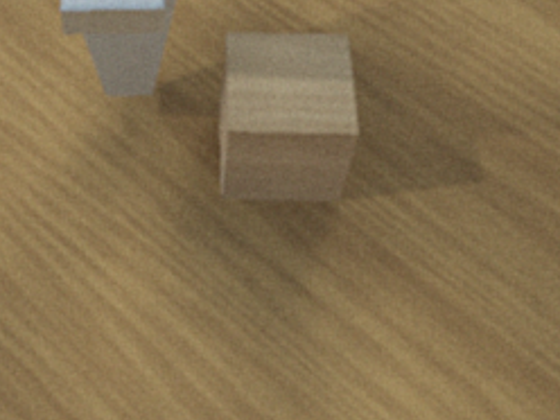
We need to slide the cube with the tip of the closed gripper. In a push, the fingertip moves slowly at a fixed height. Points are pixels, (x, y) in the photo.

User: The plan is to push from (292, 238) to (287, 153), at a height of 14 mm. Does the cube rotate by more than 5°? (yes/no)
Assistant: no
